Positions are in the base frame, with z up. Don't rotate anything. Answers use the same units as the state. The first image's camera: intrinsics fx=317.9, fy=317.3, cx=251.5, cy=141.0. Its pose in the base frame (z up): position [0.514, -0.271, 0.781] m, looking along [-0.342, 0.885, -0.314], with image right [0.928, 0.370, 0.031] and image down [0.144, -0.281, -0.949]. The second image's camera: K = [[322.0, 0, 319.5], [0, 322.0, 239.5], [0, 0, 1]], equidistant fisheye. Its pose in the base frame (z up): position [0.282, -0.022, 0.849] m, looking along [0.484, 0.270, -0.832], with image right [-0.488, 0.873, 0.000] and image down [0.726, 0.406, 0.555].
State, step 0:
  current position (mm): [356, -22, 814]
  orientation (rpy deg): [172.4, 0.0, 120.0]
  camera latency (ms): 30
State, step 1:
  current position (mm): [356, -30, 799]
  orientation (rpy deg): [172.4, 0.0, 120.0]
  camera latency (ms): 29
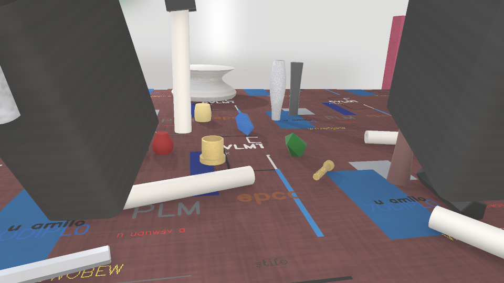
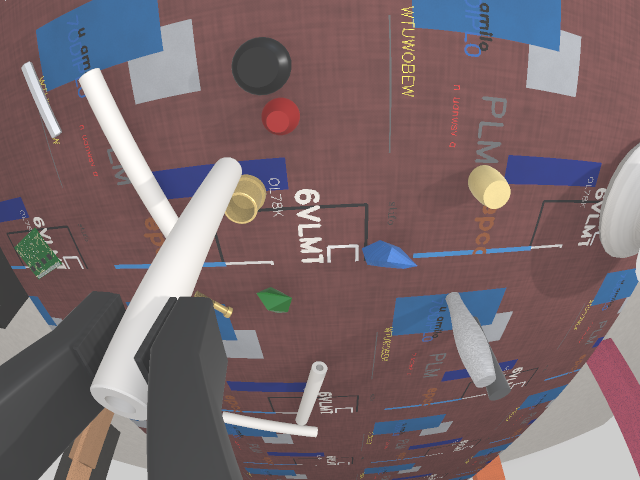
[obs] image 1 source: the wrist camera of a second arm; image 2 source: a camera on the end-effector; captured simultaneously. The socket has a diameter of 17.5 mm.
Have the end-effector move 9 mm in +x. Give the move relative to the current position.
[9, 0, 0]
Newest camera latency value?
29 ms
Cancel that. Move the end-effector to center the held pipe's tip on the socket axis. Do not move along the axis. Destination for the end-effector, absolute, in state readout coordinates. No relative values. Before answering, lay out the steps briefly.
Now at [356, -30, 799]
Move by [22, 14, 0]
x: 356 + 22 = 378
y: -30 + 14 = -16
z: 799 + 0 = 799
Final answer: [378, -16, 799]
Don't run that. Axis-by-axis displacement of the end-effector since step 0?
[0, -8, -15]
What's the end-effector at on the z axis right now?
799 mm
